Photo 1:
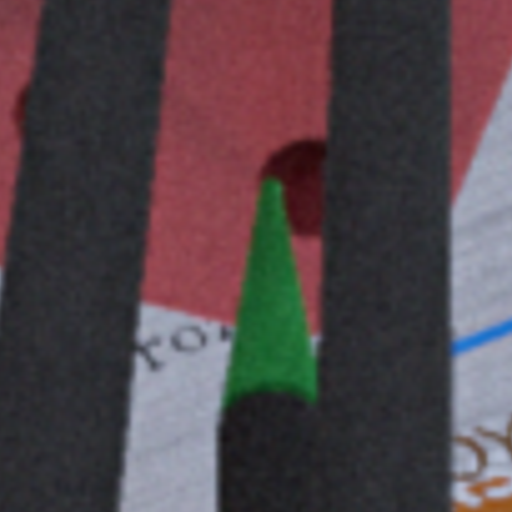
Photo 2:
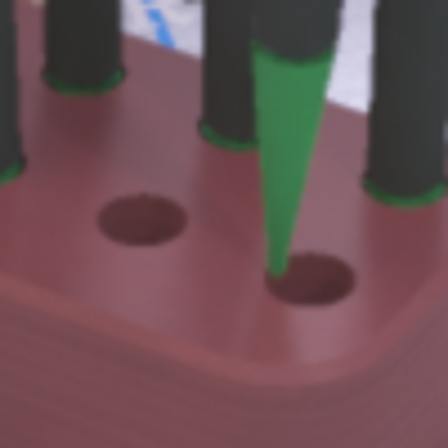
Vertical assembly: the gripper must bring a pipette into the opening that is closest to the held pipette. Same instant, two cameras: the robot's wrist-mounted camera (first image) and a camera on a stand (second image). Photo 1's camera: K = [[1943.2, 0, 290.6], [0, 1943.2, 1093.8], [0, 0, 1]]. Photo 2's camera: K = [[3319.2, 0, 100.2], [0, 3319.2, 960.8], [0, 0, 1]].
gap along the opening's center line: 0 mm
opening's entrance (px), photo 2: [310, 279]
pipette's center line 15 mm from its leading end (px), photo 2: [288, 122]
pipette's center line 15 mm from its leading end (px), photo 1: [271, 339]
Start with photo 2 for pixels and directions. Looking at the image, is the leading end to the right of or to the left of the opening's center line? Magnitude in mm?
3 mm left
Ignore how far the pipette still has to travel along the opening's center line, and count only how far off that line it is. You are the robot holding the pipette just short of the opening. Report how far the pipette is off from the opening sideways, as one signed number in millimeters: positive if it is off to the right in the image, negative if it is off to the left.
-3 mm
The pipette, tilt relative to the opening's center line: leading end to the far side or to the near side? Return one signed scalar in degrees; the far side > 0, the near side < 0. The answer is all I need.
+0.6
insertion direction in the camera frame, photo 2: [0.02, 0.68, 0.74]
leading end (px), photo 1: [269, 187]
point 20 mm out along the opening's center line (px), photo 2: [317, 77]
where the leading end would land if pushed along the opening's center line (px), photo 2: [276, 272]
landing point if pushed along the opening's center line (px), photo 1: [269, 185]
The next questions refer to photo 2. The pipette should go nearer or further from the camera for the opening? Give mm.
Nearer, 1 mm.
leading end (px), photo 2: [276, 270]
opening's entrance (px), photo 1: [314, 190]
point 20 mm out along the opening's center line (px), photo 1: [305, 396]
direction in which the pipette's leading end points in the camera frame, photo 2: [-0.03, 0.67, 0.74]
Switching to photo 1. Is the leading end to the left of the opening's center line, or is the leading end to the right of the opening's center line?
left
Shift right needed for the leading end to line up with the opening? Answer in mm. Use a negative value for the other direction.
+3
